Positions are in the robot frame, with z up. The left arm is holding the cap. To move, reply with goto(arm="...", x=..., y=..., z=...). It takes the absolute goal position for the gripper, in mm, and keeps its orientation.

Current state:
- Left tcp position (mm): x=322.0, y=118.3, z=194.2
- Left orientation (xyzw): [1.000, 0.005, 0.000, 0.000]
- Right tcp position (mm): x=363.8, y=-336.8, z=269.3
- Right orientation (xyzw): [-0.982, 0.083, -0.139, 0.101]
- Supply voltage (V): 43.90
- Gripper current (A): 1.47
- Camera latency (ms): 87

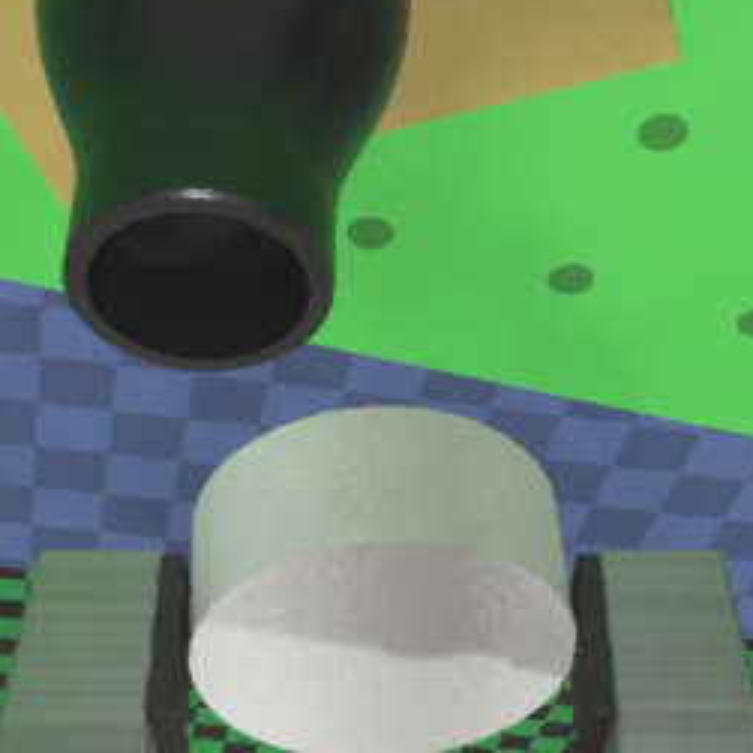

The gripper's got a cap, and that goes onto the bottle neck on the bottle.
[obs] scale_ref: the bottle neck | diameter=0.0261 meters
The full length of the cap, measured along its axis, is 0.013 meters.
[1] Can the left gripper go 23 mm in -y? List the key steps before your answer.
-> Now at x=322.0, y=118.3, z=194.2
Move by x=0.0, y=-23.0, z=0.0
x: 322.0 + 0.0 = 322.0
y: 118.3 - 23.0 = 95.3
z: 194.2 + 0.0 = 194.2
Answer: goto(arm="left", x=322.0, y=95.3, z=194.2)

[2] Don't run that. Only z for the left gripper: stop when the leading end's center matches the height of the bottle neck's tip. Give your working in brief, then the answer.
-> Now at x=322.0, y=118.3, z=194.2
Move by x=0.0, y=0.0, z=-27.9
x: 322.0 + 0.0 = 322.0
y: 118.3 + 0.0 = 118.3
z: 194.2 - 27.9 = 166.3
Answer: goto(arm="left", x=322.0, y=118.3, z=166.3)

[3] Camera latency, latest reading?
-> 87 ms
